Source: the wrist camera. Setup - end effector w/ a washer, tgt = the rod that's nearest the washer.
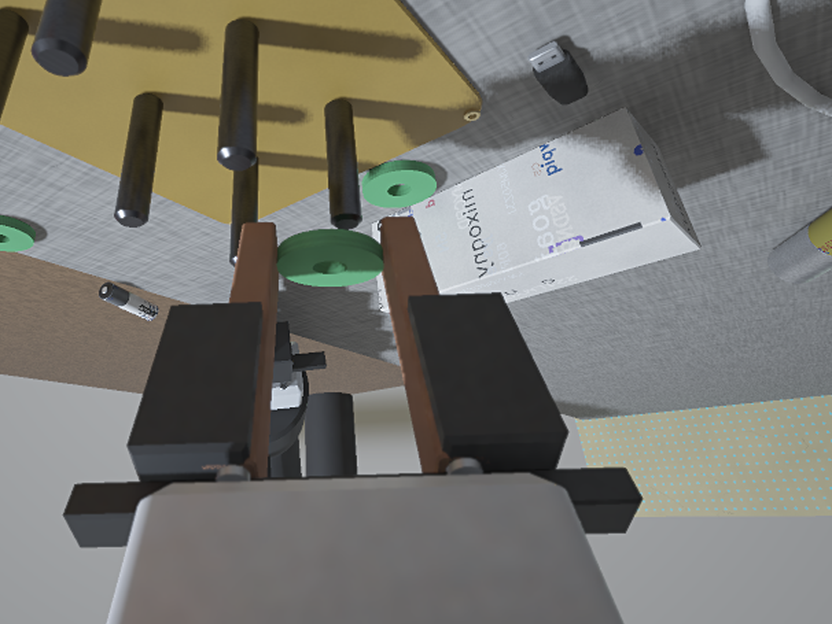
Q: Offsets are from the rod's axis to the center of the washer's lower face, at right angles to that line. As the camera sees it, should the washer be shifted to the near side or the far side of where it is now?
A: the near side

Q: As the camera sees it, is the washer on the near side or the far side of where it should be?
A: the far side

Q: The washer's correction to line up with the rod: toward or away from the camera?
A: Toward

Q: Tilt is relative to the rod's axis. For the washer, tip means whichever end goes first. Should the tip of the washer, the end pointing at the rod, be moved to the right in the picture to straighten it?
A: No

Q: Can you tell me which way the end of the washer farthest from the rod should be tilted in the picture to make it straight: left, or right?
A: Right

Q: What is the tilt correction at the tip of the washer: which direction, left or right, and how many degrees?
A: Left, 2°

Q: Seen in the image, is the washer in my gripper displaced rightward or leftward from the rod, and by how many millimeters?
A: Leftward, 5.2 mm

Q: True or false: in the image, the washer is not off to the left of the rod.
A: False
